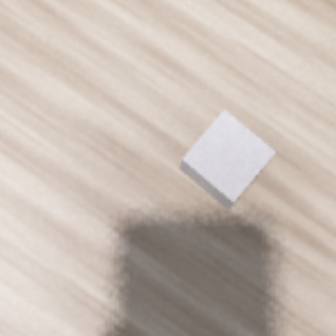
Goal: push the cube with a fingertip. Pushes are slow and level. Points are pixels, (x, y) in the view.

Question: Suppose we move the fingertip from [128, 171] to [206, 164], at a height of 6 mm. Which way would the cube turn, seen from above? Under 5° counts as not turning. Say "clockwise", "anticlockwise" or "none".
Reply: none

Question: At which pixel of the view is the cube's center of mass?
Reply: [225, 160]
